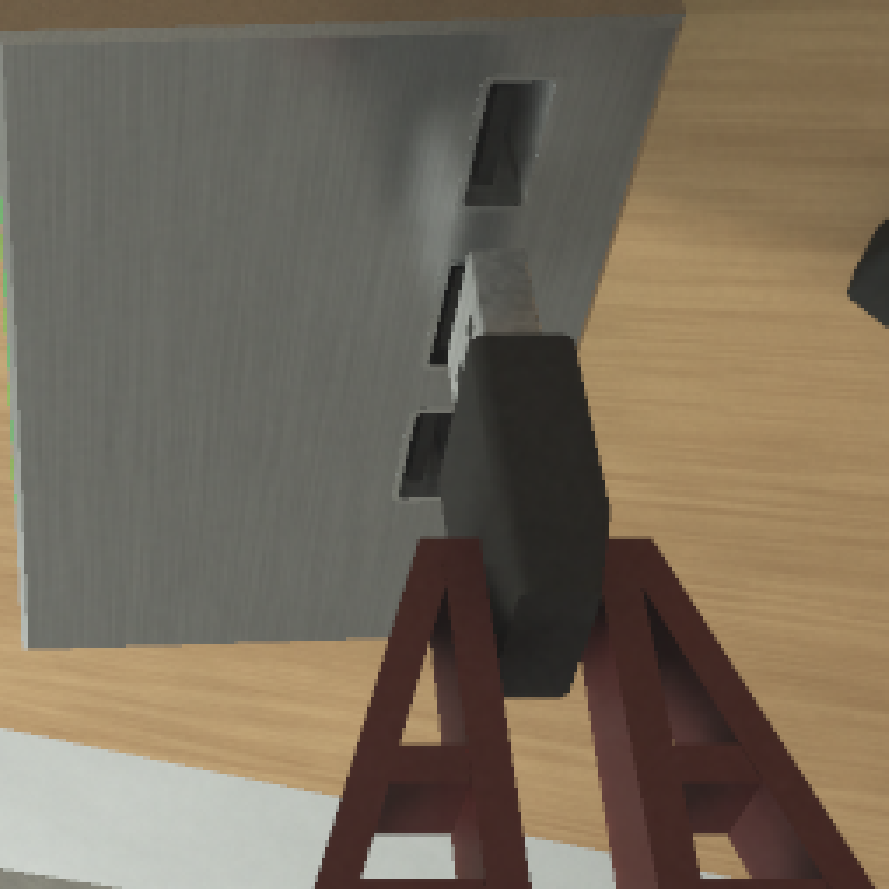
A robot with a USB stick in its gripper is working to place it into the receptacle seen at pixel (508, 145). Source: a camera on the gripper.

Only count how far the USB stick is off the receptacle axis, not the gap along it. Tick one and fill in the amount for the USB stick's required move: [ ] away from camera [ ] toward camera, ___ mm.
Toward camera, 14.0 mm
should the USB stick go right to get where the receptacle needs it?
yes
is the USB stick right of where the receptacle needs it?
no
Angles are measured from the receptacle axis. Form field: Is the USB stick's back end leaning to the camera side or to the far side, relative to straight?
The back end leans 5° to the camera side.
